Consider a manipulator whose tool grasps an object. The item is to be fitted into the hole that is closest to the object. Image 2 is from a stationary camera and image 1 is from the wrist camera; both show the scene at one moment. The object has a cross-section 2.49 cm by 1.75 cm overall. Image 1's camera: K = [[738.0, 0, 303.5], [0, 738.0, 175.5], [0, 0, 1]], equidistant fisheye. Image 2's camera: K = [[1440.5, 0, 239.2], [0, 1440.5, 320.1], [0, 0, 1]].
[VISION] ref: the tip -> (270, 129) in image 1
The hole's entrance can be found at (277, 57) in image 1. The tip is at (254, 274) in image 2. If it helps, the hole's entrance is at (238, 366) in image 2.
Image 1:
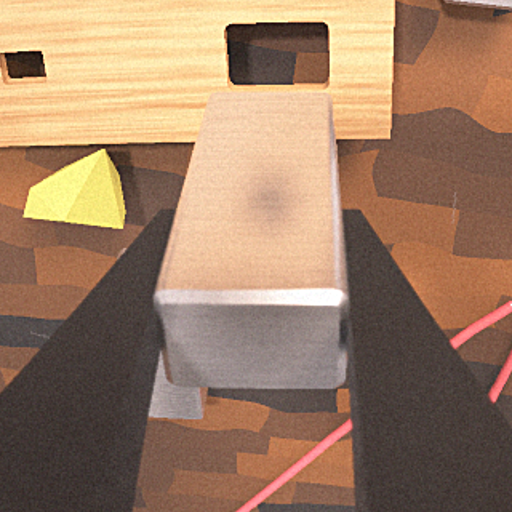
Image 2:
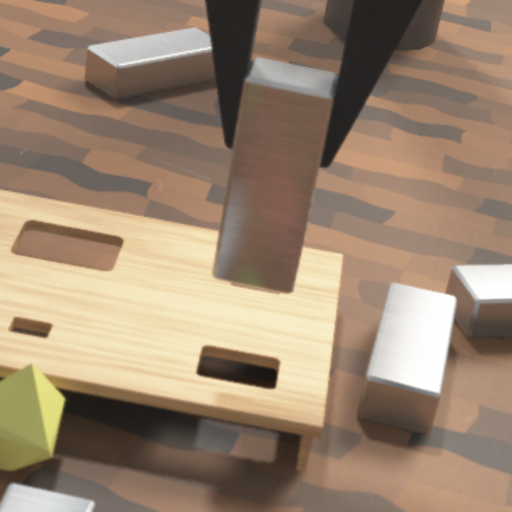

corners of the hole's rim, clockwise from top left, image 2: (202, 343), (281, 358), (275, 390), (194, 375)
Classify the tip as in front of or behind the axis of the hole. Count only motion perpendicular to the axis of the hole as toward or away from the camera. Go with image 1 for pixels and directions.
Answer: behind
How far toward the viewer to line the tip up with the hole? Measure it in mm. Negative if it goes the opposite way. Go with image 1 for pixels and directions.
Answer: 2.0
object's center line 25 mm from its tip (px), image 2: (268, 201)
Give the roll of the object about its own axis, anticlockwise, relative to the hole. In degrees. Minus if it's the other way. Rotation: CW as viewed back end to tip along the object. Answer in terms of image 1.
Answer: -1.3
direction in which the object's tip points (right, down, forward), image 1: [0.00, -0.49, 0.87]
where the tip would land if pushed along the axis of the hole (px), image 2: (237, 370)
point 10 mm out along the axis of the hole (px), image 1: (275, 72)
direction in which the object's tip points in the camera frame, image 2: [-0.16, 0.84, 0.52]
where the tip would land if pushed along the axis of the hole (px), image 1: (277, 65)
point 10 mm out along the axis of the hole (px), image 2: (243, 340)
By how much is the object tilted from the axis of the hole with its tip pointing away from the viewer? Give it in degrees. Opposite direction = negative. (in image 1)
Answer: 0.8
